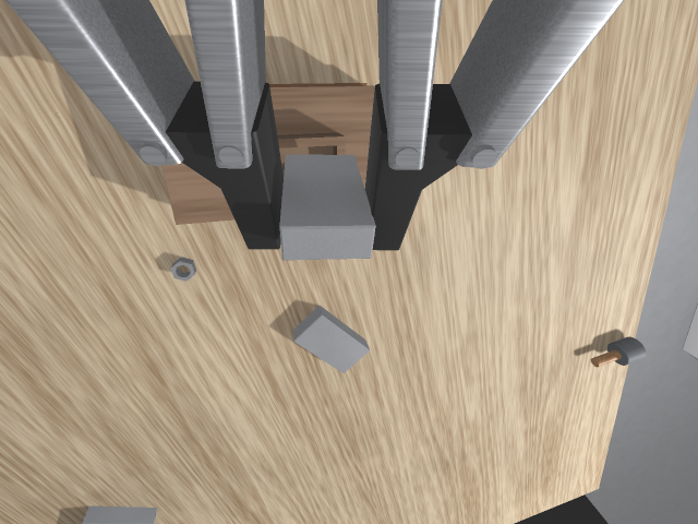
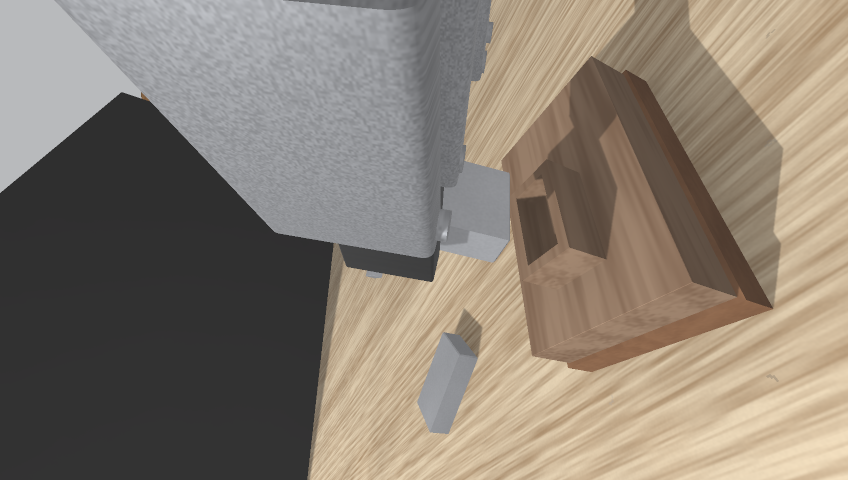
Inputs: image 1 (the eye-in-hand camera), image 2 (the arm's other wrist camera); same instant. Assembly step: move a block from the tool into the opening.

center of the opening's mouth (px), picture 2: [534, 218]
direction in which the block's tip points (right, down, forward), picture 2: [0.97, 0.23, 0.11]
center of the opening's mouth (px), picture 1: [305, 163]
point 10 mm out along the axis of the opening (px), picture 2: [504, 208]
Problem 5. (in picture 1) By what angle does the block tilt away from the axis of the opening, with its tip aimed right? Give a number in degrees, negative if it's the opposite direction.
7
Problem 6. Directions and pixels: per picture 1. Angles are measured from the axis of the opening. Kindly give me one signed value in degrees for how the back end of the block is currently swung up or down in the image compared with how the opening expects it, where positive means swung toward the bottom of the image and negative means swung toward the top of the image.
+13°
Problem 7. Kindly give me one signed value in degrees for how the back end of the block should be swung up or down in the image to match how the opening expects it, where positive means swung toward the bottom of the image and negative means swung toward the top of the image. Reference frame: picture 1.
-13°
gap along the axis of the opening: 11.2 mm
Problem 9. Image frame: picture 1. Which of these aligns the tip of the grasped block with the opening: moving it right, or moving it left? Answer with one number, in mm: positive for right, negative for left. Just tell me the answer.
-3.6
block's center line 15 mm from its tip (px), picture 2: [446, 202]
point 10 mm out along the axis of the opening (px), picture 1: [309, 169]
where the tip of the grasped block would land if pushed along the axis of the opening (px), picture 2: [537, 228]
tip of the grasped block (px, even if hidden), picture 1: [320, 168]
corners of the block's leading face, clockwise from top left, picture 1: [287, 155], [352, 155], [350, 181], [288, 180]
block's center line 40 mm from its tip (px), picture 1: [327, 239]
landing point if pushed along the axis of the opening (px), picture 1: [315, 162]
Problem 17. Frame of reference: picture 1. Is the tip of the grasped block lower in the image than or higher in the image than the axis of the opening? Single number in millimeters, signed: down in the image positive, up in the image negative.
-0.3
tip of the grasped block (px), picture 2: [503, 217]
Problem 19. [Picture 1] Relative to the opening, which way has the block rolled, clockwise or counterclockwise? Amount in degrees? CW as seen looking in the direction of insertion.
clockwise, 1°
